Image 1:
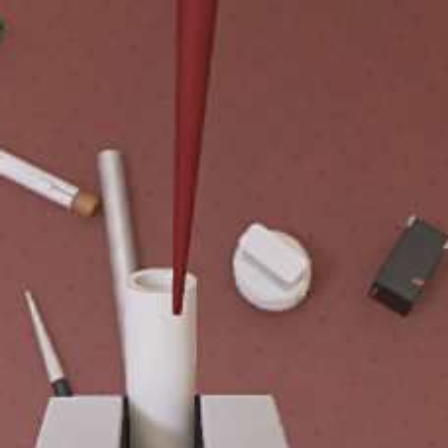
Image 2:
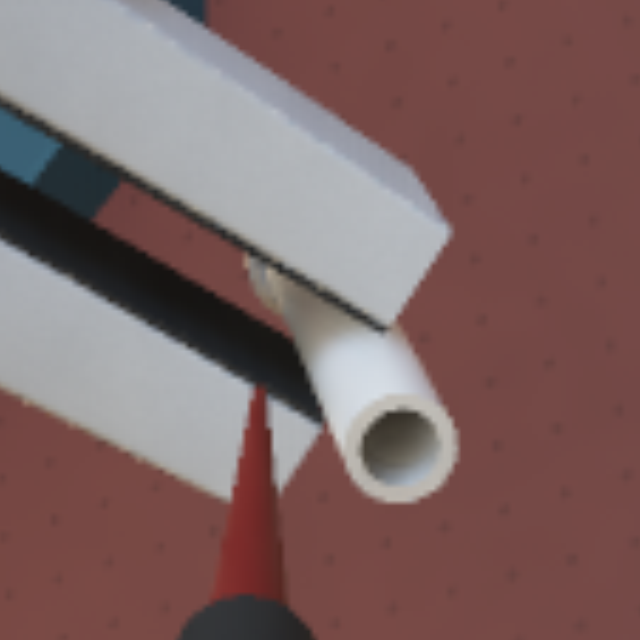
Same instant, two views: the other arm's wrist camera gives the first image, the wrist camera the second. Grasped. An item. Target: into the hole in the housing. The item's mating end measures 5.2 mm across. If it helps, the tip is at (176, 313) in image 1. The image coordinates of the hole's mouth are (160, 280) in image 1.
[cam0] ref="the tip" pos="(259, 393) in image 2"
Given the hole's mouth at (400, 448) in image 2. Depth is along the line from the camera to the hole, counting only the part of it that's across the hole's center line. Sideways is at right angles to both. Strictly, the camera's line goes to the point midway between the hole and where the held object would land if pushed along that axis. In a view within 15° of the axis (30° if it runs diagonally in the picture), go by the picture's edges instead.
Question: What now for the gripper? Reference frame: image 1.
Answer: Swing the item's rear end 3 deg left and 6 deg to the far side, pivoting on its tip. Shift the item 2 mm left and 11 mm to the far side. Then slide it straight in.
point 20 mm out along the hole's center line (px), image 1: (158, 111)
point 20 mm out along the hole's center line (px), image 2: (446, 545)
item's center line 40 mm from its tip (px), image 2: (249, 595)
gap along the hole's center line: 0 mm
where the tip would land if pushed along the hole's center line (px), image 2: (258, 391)
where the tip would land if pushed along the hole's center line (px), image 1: (176, 317)
